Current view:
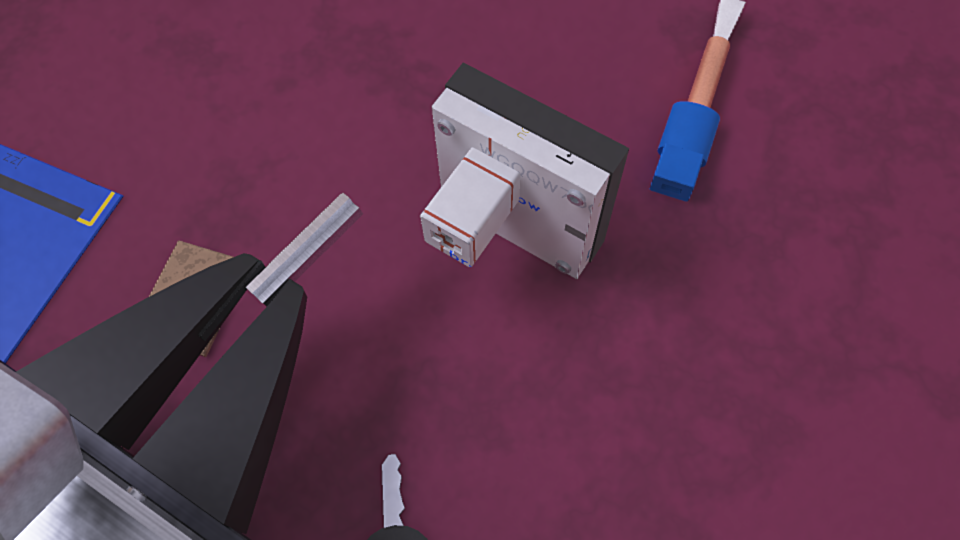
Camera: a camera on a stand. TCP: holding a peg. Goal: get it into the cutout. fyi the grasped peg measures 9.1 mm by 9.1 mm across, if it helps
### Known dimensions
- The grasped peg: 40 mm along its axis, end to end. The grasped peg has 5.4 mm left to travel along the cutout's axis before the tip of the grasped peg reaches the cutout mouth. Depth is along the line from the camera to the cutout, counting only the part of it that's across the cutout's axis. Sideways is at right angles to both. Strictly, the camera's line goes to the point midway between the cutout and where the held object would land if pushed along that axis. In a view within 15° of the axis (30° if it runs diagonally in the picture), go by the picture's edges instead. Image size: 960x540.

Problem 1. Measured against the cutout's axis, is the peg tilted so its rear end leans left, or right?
Left
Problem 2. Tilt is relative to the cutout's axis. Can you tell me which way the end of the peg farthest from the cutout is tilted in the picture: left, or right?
Left
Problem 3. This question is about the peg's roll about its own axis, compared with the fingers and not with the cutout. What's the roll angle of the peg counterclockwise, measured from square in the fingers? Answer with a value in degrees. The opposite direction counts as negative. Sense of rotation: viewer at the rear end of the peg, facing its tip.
16
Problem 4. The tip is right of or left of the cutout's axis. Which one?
Left
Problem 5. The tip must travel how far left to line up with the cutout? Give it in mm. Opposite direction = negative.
-29.6
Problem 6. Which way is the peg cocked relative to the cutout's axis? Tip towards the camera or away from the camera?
Towards
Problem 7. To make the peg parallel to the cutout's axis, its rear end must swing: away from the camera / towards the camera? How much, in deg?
Towards, 9 degrees
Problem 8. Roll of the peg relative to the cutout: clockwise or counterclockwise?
Counterclockwise
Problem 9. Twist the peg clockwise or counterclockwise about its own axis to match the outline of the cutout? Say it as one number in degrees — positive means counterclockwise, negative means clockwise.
-16
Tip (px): [352, 203]
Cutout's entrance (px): [446, 242]
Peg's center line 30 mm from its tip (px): [281, 273]
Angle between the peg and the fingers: 11 degrees
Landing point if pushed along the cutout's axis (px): [362, 190]
